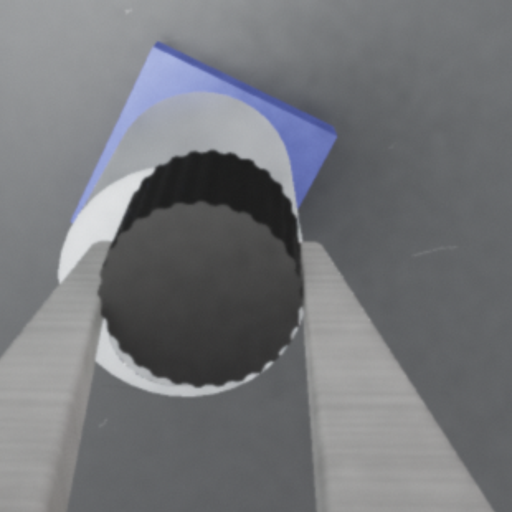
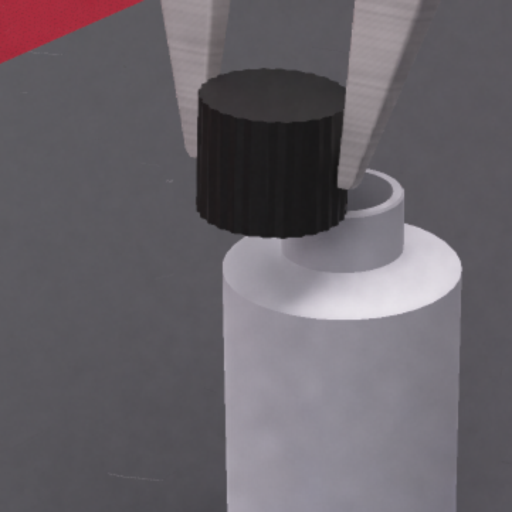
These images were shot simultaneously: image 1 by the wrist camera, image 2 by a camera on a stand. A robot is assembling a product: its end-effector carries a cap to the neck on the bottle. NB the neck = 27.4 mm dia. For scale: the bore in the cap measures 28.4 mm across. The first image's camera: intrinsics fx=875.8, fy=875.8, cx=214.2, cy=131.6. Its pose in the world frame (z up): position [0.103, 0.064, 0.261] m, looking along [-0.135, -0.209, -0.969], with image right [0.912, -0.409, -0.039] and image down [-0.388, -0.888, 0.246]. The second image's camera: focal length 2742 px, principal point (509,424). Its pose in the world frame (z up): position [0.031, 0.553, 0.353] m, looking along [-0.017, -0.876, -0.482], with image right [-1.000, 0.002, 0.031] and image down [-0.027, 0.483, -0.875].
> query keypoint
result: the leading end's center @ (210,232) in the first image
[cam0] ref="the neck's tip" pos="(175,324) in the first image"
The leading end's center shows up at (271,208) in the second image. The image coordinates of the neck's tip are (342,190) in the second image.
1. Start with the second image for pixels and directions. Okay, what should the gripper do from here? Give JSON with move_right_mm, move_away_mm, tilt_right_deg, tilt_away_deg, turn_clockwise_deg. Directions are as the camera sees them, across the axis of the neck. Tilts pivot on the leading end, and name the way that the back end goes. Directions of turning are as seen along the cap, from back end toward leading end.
{"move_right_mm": 15.4, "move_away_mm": 14.3, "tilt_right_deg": -2, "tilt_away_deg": -1, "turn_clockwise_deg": 0}
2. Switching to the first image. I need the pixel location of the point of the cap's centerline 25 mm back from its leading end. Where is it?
(200,294)
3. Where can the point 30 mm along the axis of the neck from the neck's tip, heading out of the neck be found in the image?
(159,410)
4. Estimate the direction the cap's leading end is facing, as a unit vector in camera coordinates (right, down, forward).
[0.06, -0.28, 0.96]
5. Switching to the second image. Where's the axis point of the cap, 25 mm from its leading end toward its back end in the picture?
(274,99)
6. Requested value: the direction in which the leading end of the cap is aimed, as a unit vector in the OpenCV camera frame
[-0.07, 0.89, 0.46]
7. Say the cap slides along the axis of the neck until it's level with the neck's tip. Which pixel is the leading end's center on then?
(271,217)
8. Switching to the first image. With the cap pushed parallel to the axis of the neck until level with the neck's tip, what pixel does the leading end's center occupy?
(211,228)
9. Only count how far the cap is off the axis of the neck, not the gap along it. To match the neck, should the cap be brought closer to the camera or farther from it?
Farther
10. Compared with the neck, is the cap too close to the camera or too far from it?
Too close
